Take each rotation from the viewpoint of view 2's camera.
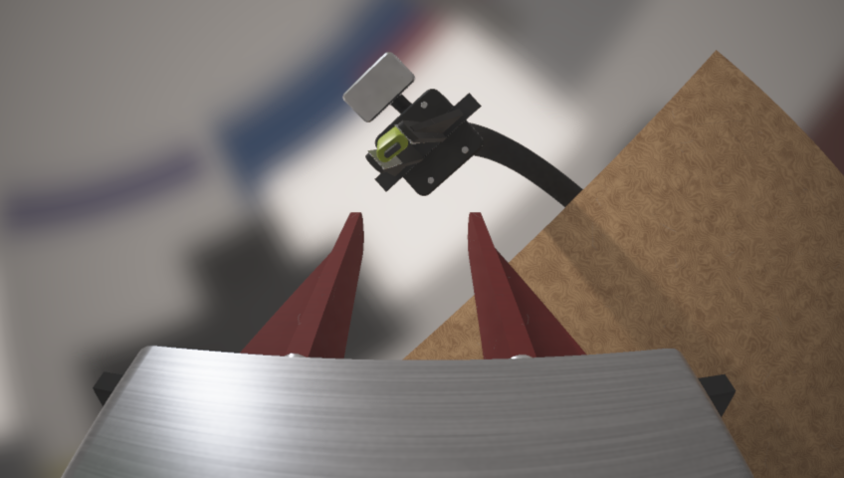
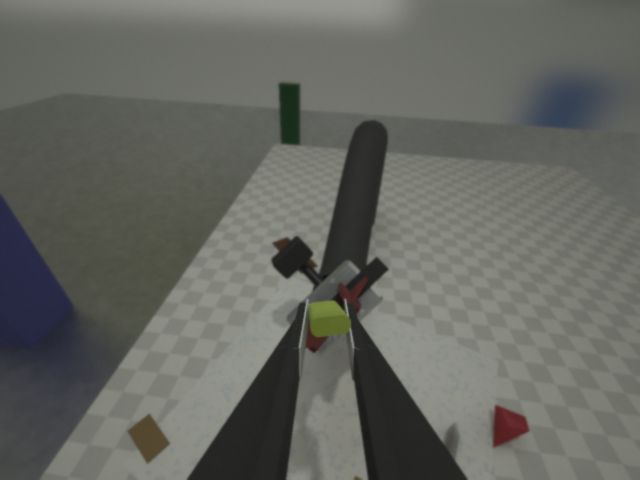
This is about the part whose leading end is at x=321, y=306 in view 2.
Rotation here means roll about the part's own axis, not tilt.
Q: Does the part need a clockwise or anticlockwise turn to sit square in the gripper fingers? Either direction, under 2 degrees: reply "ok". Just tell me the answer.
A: clockwise
